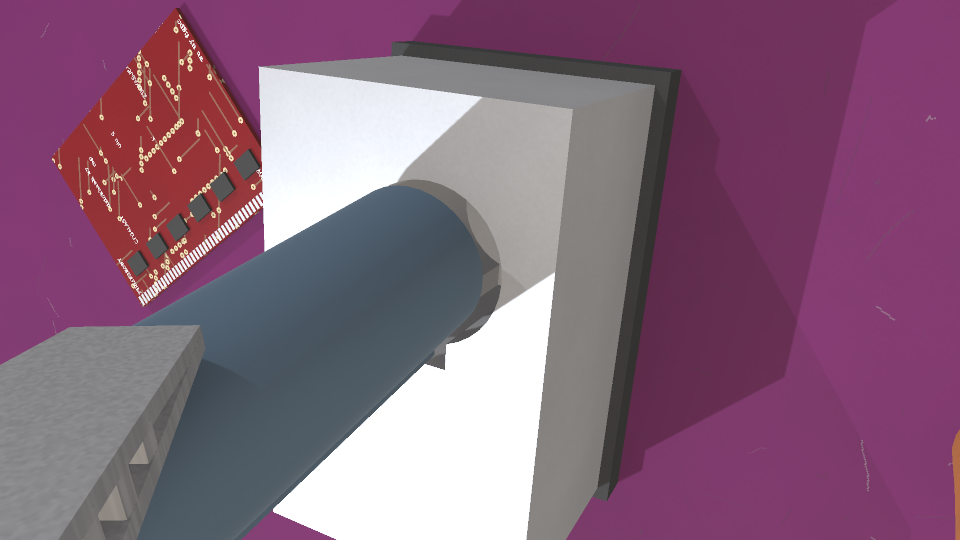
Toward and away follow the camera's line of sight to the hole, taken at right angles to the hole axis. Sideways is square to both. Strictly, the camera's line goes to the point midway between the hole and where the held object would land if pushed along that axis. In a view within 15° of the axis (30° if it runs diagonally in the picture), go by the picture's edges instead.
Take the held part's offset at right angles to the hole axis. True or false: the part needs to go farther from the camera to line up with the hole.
True
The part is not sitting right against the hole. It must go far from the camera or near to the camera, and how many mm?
Far from the camera, by 3 mm.
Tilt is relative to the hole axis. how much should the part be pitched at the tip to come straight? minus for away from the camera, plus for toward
-5°
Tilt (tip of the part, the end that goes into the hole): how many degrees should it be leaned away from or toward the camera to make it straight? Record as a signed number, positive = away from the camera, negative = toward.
5°
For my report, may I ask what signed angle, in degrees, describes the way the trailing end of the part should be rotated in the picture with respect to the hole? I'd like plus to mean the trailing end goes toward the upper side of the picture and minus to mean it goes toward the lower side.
+6°
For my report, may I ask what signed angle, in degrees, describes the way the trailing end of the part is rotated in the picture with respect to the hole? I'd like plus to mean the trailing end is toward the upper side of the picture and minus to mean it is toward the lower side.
-6°
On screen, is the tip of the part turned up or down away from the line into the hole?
up
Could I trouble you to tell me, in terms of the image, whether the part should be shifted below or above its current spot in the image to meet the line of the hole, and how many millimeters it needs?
Below, 2 mm
